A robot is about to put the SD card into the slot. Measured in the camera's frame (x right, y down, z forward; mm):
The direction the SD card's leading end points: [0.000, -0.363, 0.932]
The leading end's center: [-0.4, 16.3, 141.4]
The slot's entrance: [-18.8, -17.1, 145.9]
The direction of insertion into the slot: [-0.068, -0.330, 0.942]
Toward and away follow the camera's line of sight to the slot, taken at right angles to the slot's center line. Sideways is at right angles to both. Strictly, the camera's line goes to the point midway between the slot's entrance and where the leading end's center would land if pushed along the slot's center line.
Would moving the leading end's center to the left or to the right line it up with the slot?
Left
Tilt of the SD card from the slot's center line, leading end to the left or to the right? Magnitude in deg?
3.9 degrees right
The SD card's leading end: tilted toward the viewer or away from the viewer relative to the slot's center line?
Toward
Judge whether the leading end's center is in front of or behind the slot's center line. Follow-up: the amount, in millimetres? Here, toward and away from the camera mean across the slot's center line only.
30 mm behind
